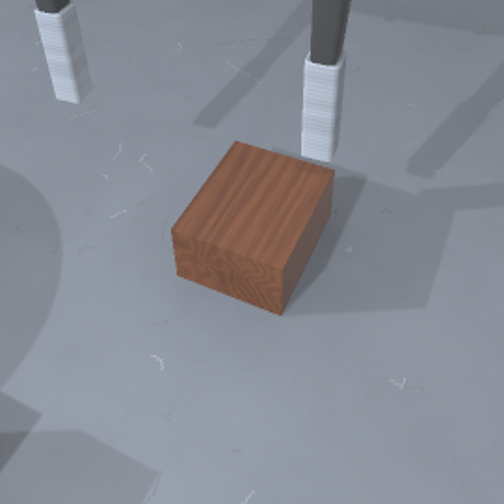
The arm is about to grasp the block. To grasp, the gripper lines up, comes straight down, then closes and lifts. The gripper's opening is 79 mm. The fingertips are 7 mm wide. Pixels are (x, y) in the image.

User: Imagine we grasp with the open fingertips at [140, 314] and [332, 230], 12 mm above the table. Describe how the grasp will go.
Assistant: It slips out as the fingers close.
